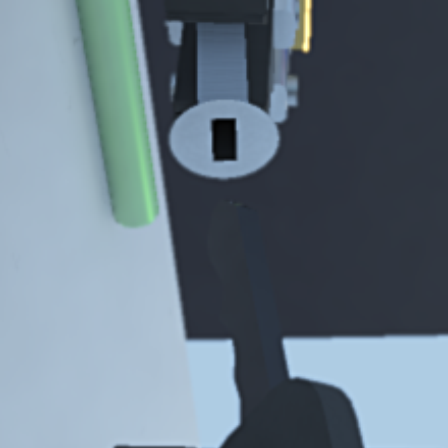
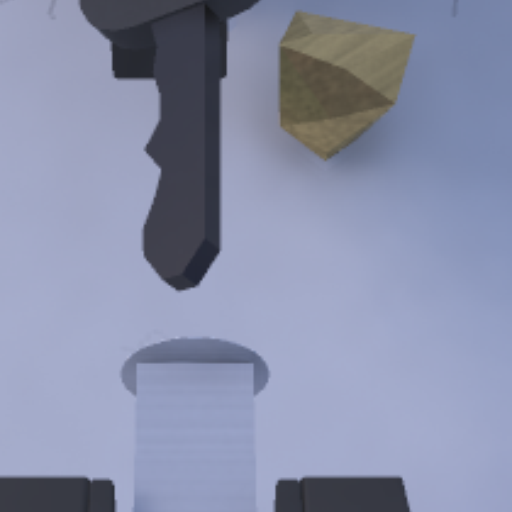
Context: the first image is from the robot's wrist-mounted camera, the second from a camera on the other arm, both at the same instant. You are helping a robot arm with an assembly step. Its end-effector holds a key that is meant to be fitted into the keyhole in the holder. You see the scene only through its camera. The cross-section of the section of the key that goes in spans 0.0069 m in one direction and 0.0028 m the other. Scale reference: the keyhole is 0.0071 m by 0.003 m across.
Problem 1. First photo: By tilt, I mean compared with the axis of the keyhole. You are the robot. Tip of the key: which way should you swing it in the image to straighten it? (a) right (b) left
a
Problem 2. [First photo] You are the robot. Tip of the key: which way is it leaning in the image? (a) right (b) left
b
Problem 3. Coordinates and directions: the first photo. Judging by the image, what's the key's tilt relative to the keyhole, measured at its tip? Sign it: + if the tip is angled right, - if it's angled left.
-6°
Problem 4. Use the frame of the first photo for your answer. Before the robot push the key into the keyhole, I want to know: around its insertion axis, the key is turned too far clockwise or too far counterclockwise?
Too far clockwise
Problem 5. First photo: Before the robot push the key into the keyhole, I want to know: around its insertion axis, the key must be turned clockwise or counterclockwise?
Counterclockwise
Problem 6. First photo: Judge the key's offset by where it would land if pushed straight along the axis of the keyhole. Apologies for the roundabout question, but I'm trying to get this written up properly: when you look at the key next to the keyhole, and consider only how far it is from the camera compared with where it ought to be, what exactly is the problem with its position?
It's too far from the camera
